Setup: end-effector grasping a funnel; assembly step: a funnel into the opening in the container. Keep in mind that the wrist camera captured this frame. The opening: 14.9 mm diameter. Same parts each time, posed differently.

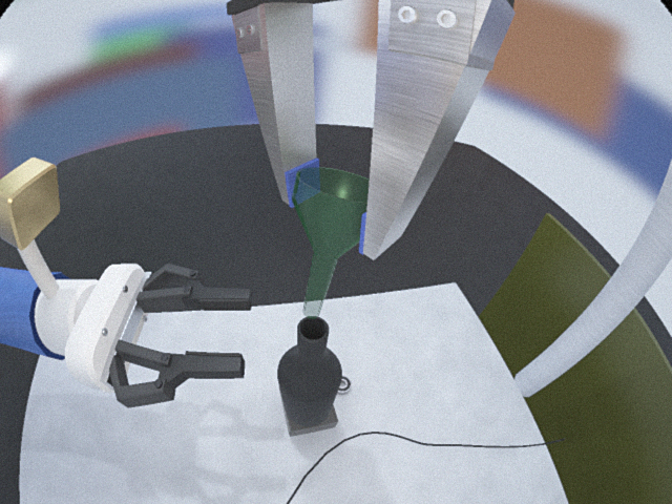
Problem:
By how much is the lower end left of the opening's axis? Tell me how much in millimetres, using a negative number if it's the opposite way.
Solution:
2
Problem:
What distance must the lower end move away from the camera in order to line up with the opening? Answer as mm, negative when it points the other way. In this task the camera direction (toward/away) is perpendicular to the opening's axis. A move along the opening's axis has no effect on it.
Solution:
-3
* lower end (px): (311, 312)

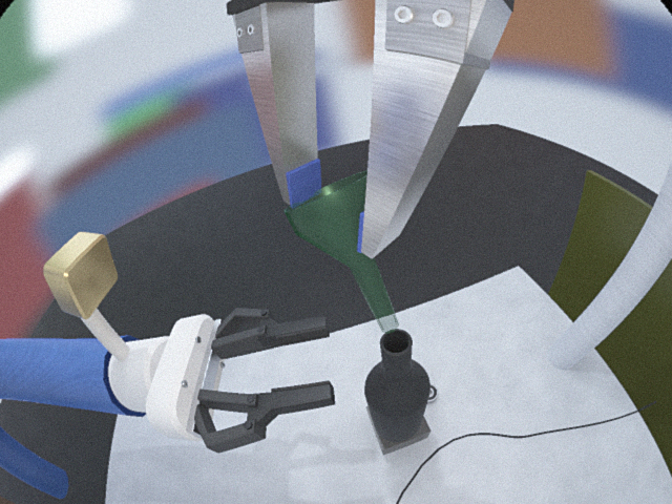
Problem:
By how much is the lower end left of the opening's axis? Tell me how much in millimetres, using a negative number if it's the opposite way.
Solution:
3
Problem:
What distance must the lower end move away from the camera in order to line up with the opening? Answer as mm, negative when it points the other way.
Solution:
3
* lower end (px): (390, 326)
